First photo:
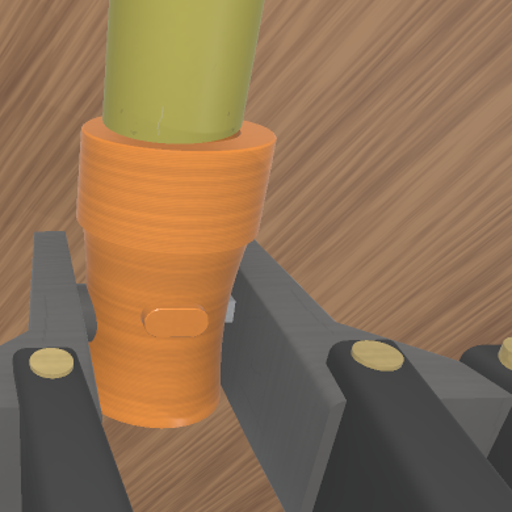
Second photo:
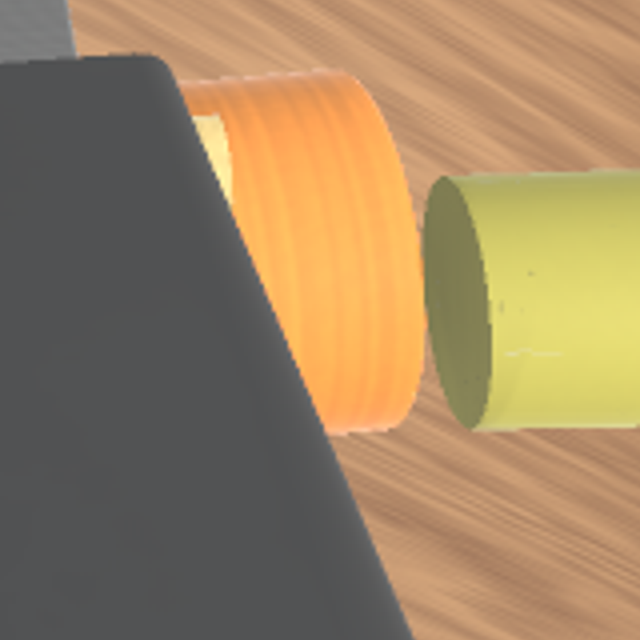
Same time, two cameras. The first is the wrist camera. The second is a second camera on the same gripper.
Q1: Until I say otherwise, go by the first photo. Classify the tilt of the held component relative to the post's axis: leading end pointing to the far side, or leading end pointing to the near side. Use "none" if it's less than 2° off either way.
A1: Far side

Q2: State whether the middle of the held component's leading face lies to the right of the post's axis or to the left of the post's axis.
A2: Right

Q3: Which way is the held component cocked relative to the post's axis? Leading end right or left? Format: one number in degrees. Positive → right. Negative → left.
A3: 0.1

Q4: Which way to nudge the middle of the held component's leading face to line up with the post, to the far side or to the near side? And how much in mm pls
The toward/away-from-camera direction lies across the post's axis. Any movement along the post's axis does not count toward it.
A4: 8.8 mm to the near side

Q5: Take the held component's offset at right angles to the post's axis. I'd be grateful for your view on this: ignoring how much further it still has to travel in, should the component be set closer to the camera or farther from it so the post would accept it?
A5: closer
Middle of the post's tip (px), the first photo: (170, 119)
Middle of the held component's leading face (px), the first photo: (175, 128)
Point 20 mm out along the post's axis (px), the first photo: (153, 267)
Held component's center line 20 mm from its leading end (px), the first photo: (158, 268)
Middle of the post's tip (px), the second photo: (454, 300)
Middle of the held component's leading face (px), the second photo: (357, 244)
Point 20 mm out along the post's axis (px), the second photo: (132, 308)
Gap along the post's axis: 4.0 mm
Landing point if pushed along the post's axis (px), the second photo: (417, 243)
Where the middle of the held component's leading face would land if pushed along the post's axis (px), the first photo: (179, 97)

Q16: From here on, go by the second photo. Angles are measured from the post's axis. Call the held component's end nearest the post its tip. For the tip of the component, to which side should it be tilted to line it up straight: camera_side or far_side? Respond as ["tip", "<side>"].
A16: ["tip", "camera_side"]

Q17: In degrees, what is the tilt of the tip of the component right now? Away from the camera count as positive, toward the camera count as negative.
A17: +6.4°
